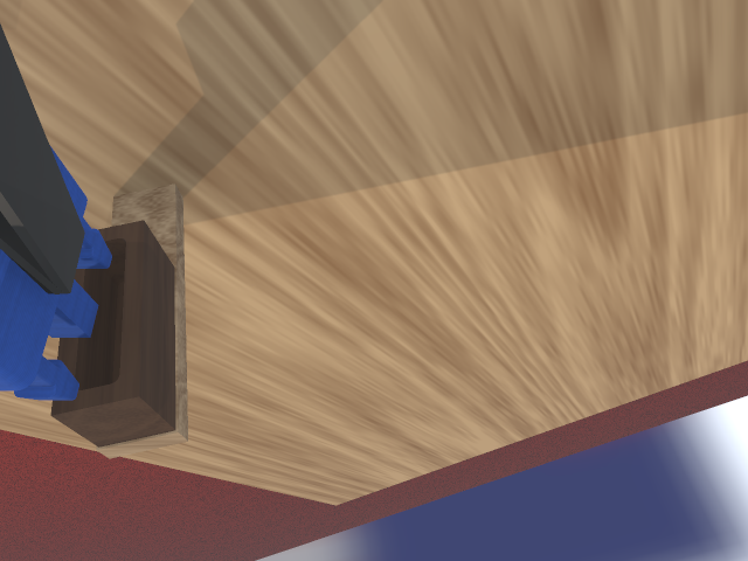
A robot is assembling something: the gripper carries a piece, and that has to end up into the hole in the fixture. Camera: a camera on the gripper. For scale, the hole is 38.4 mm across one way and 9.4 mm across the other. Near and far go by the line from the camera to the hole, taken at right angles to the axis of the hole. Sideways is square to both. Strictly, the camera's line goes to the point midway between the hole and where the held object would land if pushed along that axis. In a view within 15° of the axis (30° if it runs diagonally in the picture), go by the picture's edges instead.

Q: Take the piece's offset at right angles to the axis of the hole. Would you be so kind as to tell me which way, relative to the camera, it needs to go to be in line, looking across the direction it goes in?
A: Away from the camera
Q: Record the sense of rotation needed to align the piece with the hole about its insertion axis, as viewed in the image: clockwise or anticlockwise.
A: anticlockwise
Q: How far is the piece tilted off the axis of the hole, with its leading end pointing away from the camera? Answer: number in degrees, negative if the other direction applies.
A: 6
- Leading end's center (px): [76, 322]
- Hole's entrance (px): [102, 307]
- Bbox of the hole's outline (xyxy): [73, 236, 126, 392]
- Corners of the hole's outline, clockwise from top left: [87, 244], [126, 236], [119, 382], [73, 392]
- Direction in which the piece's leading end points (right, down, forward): [0.00, 0.48, 0.88]
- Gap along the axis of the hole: 5 mm
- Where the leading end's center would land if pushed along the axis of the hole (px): [88, 333]
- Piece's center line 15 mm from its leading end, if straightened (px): [36, 283]
